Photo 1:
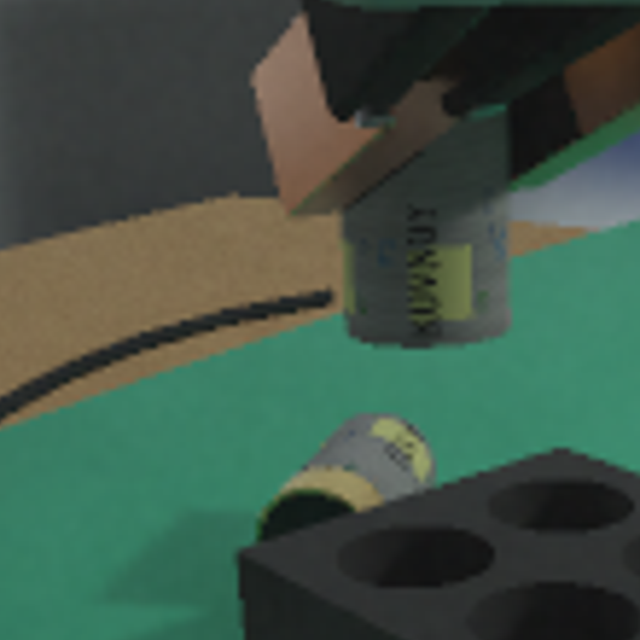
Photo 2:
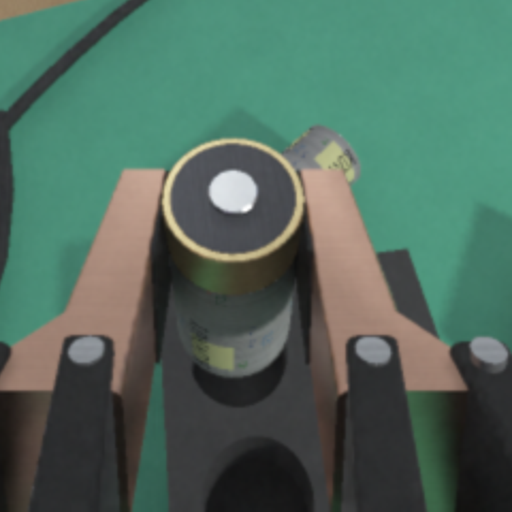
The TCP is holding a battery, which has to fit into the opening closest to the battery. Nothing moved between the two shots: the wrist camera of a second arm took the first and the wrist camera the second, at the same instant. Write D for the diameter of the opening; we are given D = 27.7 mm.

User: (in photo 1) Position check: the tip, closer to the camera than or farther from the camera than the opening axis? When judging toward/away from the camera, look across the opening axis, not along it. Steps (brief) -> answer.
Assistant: Photo 1: tip at (428, 329), opening at (415, 555)
Photo 2: tip at (233, 317), opening at (238, 352)
Let g be the gap along the axis, d the offset away from photo 1's camera, and s the offset to the right in photo 1
s ≈ 3.4 mm
In photo 1 it looks 35.3 mm out along the axis: 0.92 g + 0.39 d = 35.3
In photo 2 it looks 7.3 mm out along the axis: 0.36 g + 0.8 d - 0.48 s = 7.3
Solving: g = 41.6 mm, d = -7.5 mm
Answer: closer
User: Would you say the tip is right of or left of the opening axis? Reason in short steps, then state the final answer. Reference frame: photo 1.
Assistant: Tip at (428, 329), opening at (415, 555)
Gap along the axis ≈ 41.7 mm
Pushed straight in, it lands at (436, 572)
Its miss has a component of 20.0 px right
Scale that way ≈ 5.91 px/mm
Offset = 20.0 / 5.91 = 3.4 mm
Answer: right
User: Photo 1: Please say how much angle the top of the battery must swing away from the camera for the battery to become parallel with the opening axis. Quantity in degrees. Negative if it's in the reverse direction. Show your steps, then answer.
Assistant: If it were straight, the battery would be seen about 76° from end-on
It's seen about 77° from end-on
Its top leans 77 - 76 = 1° farther from the camera, so its tip points closer to the camera
Answer: -1
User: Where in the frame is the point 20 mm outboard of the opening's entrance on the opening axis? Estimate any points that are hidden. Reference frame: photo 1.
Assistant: (410, 445)
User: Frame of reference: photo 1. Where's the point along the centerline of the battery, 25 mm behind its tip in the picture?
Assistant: (423, 171)
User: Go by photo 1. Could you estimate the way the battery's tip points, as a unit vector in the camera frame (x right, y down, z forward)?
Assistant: [0.01, 0.93, 0.36]
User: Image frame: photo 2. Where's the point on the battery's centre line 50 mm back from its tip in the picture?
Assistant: (233, 194)
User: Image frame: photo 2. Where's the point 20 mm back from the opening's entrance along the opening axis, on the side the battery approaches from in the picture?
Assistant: (237, 322)
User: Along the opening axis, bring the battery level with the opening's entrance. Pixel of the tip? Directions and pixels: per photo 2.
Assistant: (234, 384)
